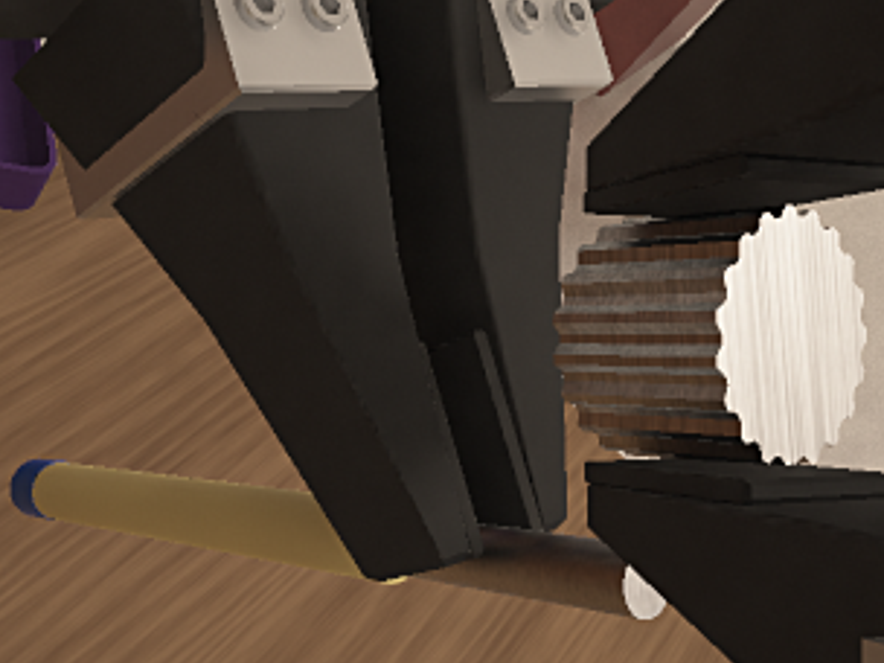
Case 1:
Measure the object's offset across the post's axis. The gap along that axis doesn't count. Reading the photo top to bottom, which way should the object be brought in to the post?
Toward the bottom
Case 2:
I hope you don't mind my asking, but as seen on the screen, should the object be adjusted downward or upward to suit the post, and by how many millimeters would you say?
Downward, 23.9 mm
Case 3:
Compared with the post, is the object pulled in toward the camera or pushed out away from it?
Pulled in
